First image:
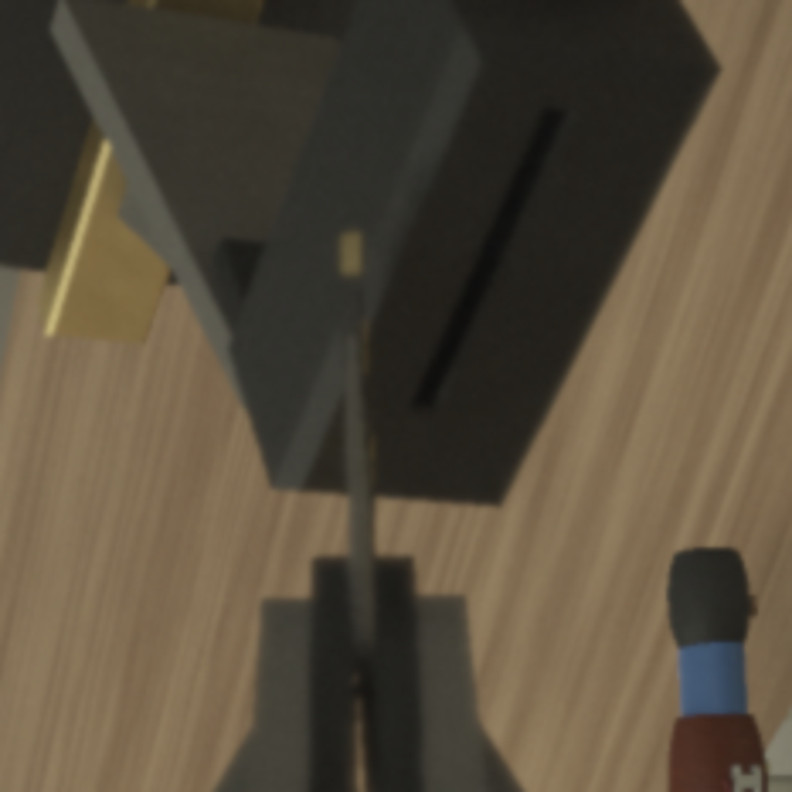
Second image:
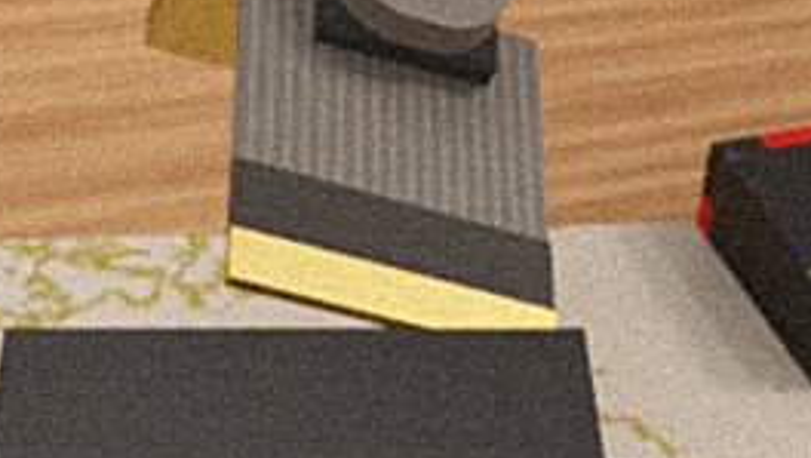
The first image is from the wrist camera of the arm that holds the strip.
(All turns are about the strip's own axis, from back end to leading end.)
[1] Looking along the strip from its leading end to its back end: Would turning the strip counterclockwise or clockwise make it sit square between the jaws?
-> Counterclockwise
